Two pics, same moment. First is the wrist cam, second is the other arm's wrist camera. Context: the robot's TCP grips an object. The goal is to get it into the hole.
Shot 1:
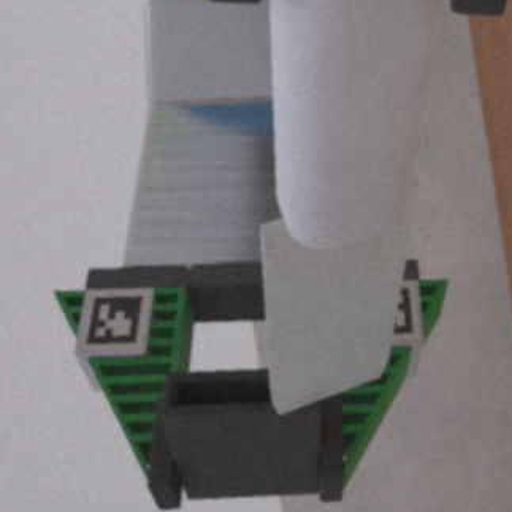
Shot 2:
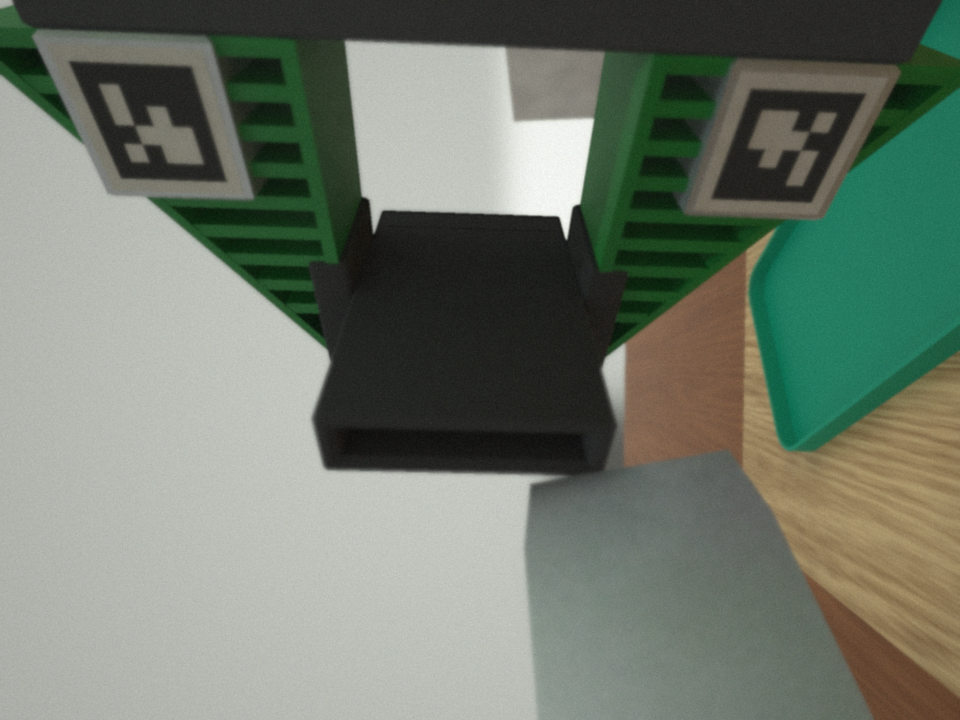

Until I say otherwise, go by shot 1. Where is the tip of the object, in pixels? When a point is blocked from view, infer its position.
[329, 394]
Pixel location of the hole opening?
[242, 390]
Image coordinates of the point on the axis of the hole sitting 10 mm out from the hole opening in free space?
[239, 369]
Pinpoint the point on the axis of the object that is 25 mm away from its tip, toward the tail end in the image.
[333, 343]
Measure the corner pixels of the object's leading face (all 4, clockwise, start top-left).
[280, 411], [376, 375], [377, 378], [281, 414]
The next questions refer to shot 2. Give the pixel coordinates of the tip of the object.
[626, 468]
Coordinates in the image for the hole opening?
[464, 449]
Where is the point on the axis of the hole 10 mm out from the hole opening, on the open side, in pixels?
[462, 529]
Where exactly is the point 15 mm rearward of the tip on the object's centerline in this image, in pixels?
[662, 602]
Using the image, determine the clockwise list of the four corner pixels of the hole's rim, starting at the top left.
[333, 432], [595, 438], [587, 466], [339, 460]
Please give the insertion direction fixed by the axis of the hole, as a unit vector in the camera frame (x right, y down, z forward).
[0.00, -0.64, 0.77]
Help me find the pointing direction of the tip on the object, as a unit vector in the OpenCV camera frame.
[-0.01, -0.67, 0.74]
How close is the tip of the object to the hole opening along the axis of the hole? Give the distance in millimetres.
0.6 mm
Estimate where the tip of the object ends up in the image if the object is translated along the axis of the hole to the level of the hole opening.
[625, 464]
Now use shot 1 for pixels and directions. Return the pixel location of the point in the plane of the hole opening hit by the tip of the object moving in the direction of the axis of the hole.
[329, 395]
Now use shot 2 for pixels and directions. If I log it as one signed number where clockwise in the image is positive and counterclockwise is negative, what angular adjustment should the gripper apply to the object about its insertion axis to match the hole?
18°
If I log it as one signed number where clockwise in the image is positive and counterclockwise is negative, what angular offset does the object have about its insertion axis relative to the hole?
-18°
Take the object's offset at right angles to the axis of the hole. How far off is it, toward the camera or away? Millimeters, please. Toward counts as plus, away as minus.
-5.4 mm
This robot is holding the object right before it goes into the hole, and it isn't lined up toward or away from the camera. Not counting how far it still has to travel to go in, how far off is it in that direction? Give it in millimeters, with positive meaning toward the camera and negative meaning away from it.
-5.4 mm
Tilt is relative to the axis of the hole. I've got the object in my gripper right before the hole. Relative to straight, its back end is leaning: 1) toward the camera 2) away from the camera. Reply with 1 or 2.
2
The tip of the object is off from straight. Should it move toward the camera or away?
away
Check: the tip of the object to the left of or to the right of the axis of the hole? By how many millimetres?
right, 17.7 mm
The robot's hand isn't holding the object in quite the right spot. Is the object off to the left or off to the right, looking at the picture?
It's off to the right.
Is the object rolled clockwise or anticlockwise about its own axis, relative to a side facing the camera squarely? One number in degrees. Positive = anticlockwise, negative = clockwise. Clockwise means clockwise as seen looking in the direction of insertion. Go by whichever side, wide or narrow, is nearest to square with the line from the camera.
-3
